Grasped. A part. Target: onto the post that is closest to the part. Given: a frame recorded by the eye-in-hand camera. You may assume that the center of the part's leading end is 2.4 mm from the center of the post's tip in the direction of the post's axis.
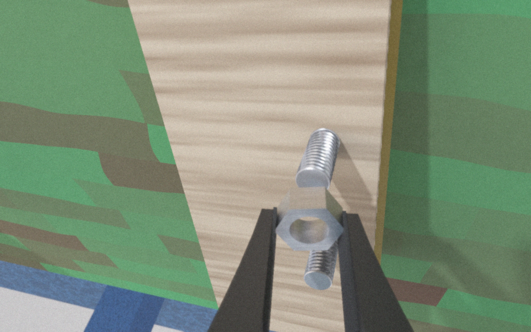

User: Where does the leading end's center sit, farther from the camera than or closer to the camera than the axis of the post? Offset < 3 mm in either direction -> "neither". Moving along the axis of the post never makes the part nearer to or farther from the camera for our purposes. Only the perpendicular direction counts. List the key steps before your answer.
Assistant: Leading end at [308, 207], post at [312, 182]
Gap along the axis ≈ 2.4 mm
Pushed straight on, it lands at [310, 200]
Its miss has a component of 17.9 px farther from the camera
Scale that way ≈ 3.36 px/mm
Offset = 17.9 / 3.36 = 5.3 mm
Answer: farther
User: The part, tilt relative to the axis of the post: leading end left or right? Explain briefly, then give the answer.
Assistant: Leading end at [308, 207]
10 mm back along its center line: [309, 242]
If it were straight, that would be at [299, 240]
The difference has a component of 10.1 px right
At about 4.95 px/mm, that's 10.1 / 4.95 = 2.0 mm
Its tail end leans asin(2.0 / 10) = 12° that way, so its leading end points left
Answer: left
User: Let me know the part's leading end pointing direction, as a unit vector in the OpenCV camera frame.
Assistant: [0.07, -0.62, 0.78]
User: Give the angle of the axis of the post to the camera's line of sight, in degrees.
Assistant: 40
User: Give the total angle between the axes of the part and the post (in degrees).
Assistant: 12
